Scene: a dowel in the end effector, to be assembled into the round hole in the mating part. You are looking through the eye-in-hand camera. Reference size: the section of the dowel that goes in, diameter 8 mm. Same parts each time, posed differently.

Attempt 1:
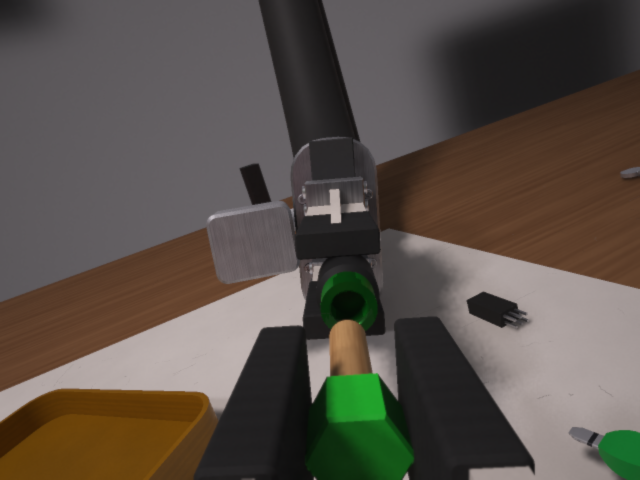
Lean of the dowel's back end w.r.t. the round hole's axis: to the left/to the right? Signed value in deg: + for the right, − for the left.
1
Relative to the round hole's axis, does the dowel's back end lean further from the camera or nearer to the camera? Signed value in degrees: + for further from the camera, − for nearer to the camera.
2
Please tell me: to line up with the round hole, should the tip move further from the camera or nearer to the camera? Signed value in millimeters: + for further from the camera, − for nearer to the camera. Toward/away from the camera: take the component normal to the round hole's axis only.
-2.8
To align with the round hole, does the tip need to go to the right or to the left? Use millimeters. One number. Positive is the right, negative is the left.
0.9
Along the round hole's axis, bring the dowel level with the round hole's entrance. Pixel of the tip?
(346, 320)
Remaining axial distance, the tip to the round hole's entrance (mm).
9.5 mm

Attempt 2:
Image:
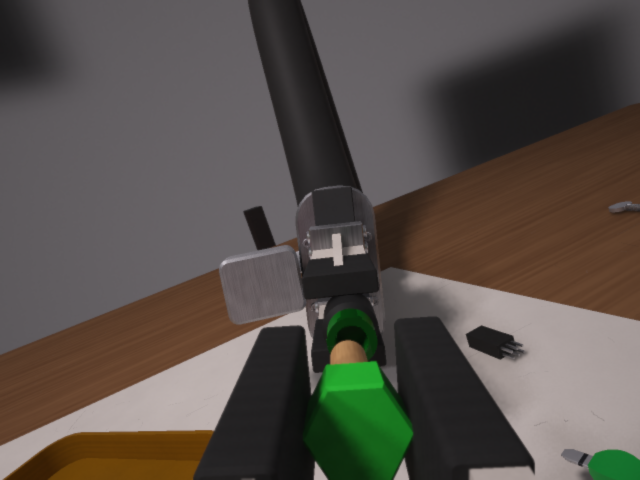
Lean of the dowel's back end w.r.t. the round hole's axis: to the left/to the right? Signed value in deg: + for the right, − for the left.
1
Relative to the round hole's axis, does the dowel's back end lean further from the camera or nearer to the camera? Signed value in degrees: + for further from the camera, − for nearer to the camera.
-6
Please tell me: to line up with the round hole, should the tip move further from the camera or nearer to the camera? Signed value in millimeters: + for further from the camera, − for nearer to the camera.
4.1
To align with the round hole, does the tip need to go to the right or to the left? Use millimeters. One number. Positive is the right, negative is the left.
1.3
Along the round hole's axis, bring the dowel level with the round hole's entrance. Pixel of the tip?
(345, 328)
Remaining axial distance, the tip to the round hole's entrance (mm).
21.4 mm

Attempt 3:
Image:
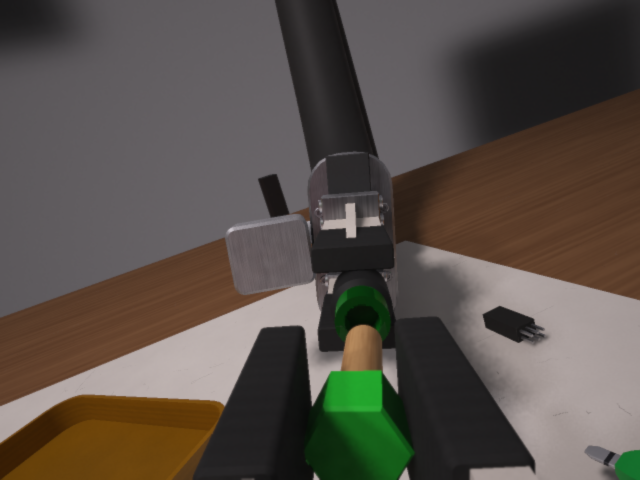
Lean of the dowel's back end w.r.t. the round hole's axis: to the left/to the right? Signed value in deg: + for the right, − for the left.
-3
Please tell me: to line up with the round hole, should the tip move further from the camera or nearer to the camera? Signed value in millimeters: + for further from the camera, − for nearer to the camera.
-0.1
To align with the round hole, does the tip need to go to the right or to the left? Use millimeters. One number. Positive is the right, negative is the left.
0.0
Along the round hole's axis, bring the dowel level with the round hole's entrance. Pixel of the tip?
(362, 323)
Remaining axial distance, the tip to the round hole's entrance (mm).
11.4 mm

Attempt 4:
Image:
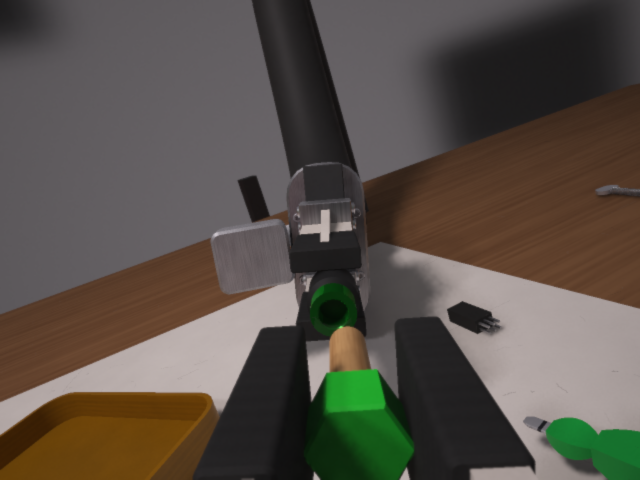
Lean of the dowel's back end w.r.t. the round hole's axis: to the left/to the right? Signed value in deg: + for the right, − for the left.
0
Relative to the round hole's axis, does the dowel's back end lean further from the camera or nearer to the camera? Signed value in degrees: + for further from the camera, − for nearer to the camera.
-1
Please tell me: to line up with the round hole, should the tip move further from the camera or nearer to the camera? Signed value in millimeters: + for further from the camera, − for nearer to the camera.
3.8
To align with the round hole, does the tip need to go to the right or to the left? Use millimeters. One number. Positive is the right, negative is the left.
-3.1
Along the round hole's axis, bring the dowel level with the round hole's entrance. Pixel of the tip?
(343, 301)
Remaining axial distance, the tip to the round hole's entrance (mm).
29.4 mm

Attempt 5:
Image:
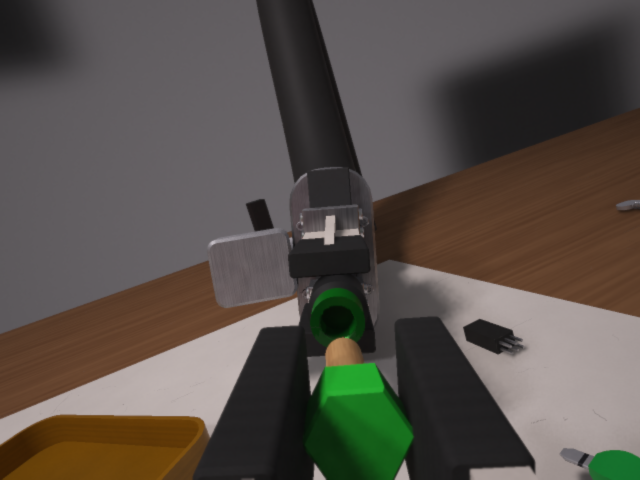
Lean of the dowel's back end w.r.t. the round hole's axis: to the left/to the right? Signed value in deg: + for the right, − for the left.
3
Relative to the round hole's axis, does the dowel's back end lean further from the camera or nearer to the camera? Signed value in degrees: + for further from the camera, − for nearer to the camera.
-5
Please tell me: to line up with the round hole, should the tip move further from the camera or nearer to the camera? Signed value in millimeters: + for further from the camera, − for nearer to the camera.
-3.3
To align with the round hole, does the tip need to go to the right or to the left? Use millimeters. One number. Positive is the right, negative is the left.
-1.3
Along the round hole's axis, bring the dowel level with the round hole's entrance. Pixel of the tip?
(342, 335)
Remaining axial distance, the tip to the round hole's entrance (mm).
12.8 mm

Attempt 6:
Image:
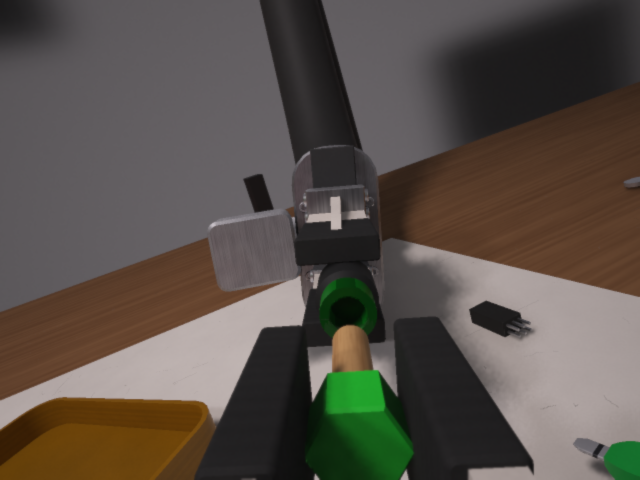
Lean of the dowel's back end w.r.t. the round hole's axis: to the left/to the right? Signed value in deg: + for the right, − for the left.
0
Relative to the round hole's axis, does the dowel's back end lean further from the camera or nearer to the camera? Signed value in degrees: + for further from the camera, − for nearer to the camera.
0
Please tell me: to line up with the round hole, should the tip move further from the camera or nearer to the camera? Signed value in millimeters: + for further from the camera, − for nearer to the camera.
-3.4
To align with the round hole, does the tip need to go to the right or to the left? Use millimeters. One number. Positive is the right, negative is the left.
-0.1
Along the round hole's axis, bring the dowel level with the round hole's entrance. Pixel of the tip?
(349, 328)
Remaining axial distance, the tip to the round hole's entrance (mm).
8.0 mm

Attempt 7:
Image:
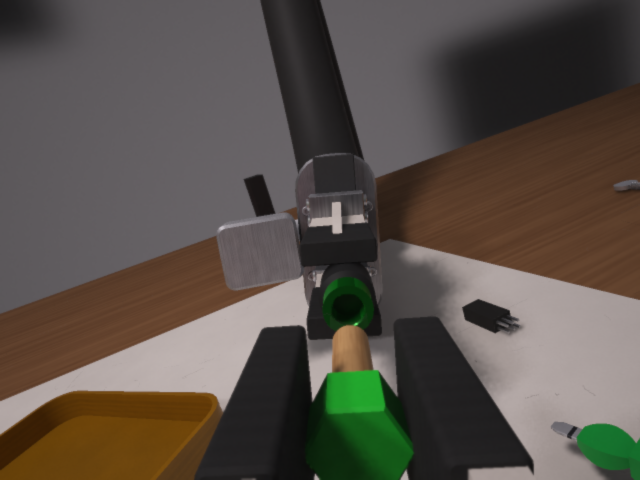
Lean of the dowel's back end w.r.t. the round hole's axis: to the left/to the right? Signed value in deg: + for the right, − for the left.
0
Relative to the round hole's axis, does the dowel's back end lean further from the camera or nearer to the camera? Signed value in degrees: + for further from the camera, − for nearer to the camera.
0
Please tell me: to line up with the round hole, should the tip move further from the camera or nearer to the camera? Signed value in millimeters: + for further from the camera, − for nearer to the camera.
0.0
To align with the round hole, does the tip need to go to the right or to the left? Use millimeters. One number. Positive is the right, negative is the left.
0.0
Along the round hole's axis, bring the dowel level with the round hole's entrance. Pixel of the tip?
(348, 310)
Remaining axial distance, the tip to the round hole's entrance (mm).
20.9 mm

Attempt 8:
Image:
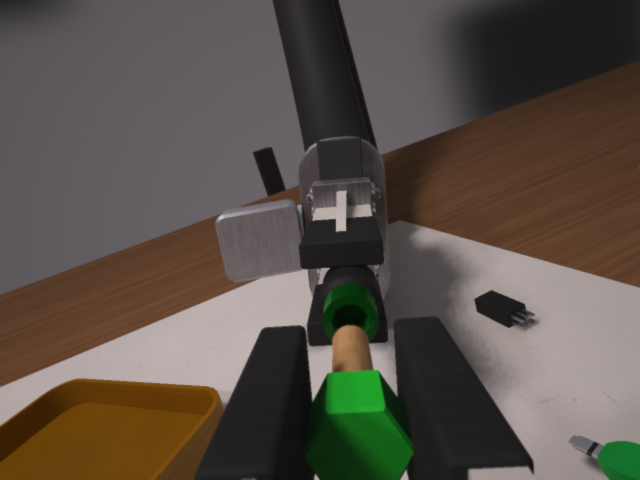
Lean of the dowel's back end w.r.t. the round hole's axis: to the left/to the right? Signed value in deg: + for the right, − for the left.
1
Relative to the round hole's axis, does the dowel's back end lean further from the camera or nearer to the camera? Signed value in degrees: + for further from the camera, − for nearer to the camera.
-4
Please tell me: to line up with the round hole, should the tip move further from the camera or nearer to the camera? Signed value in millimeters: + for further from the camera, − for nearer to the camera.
0.1
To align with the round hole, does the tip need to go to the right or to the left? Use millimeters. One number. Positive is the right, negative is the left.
0.1
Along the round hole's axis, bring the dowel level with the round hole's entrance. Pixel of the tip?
(350, 321)
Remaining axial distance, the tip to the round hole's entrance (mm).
10.7 mm
